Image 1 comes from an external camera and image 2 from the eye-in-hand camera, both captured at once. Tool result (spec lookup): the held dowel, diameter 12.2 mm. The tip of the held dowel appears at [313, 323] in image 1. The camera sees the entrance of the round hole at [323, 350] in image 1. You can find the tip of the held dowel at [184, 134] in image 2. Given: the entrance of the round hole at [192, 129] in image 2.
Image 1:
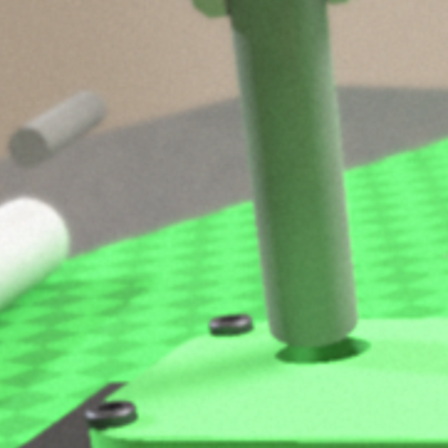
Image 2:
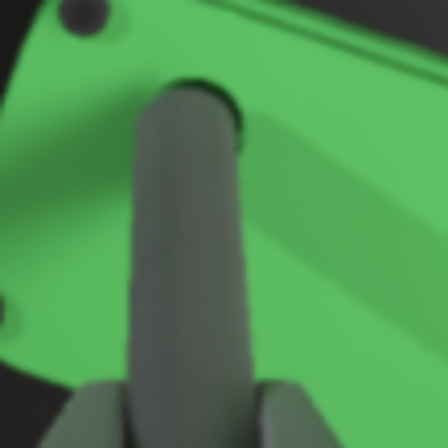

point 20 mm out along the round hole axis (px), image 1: [306, 204]
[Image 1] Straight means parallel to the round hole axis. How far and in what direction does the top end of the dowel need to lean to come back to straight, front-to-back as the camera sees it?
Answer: 15° away from the camera
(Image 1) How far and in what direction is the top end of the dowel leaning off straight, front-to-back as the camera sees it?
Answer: 15° toward the camera
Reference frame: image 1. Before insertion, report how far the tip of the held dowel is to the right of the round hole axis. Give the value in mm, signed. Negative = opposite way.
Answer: -0.9
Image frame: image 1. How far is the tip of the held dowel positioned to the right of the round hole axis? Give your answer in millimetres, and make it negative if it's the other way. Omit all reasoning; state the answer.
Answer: -0.9
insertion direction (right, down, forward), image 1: [0.11, 0.97, 0.21]
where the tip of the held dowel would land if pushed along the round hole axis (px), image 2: [184, 125]
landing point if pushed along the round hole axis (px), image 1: [316, 350]
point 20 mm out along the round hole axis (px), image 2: [192, 180]
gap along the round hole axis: 3.7 mm
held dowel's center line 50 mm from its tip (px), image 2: [191, 424]
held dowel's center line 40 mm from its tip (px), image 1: [282, 45]
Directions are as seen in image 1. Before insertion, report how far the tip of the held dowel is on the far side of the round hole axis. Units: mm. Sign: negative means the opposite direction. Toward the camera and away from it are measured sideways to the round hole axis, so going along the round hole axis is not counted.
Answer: 0.5
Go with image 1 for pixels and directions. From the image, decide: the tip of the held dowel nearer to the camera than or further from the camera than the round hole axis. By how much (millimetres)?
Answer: further, 0.5 mm
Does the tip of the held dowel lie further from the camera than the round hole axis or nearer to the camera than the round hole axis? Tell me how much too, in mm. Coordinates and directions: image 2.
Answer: nearer, 0.5 mm
